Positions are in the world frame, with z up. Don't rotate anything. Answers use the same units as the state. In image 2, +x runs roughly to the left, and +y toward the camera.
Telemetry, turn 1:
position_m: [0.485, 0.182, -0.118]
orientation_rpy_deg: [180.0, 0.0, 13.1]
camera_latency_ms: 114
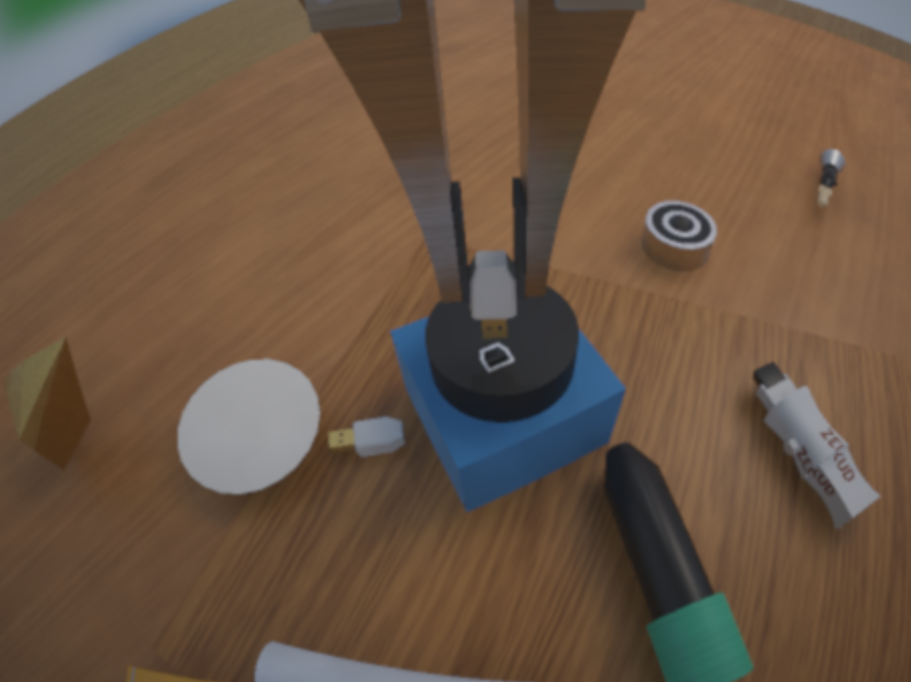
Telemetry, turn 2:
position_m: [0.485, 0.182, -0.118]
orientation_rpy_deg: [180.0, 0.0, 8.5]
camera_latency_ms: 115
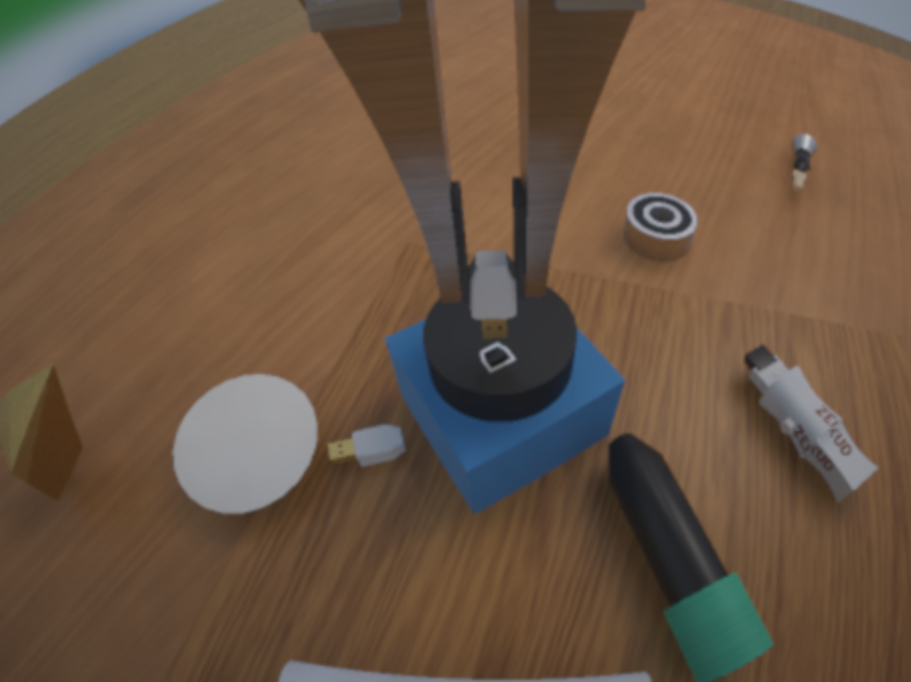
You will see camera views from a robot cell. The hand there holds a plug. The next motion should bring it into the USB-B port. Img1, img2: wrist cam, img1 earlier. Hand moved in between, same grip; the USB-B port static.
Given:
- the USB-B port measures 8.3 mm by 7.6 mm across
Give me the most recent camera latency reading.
115 ms
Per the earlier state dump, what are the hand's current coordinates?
[0.485, 0.182, -0.118]
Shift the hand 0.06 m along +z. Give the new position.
[0.485, 0.182, -0.058]
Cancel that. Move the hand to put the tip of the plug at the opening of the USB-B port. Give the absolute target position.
[0.485, 0.185, -0.129]
